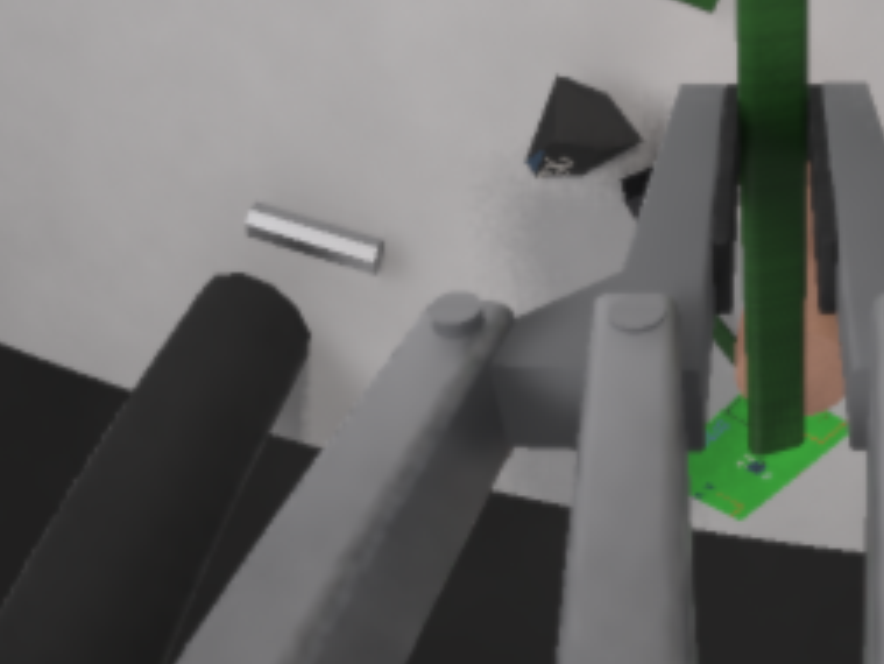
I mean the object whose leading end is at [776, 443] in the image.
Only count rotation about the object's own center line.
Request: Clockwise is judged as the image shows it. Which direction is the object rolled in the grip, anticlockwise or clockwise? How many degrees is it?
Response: anticlockwise, 19.9 degrees
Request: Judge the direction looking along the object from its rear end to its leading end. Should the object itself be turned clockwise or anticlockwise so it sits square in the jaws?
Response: clockwise
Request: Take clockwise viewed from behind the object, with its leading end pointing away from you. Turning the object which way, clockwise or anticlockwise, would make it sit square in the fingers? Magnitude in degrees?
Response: clockwise, 19.9 degrees
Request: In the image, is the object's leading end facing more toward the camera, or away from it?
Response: away
